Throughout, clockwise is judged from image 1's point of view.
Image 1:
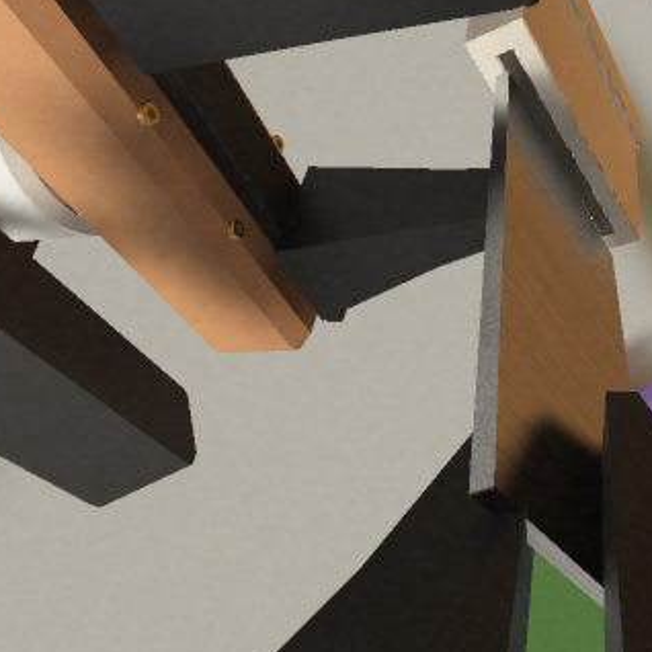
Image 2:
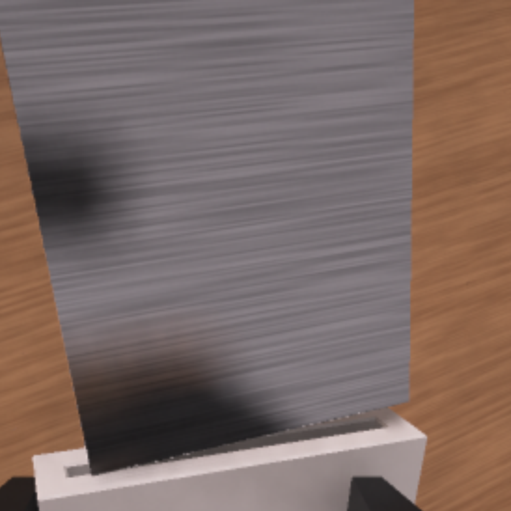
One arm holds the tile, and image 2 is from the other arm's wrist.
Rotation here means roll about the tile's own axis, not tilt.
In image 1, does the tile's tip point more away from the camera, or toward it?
away
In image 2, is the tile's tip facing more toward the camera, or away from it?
away
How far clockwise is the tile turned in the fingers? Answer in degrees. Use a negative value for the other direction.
-26
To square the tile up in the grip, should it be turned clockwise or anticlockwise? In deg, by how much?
26° clockwise
